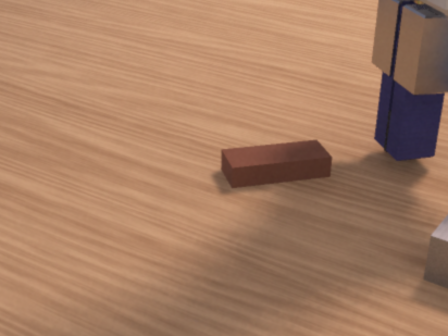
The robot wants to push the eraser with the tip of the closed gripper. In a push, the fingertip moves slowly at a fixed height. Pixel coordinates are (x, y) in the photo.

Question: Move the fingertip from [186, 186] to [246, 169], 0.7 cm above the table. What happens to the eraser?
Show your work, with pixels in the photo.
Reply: In the photo, it goes mostly right.
The center of mass is at [275, 163].
The push's line passes through the center of mass.
Pushing right, through the center of mass, slides it with almost no turn.
Answer: It slides along with almost no turn.
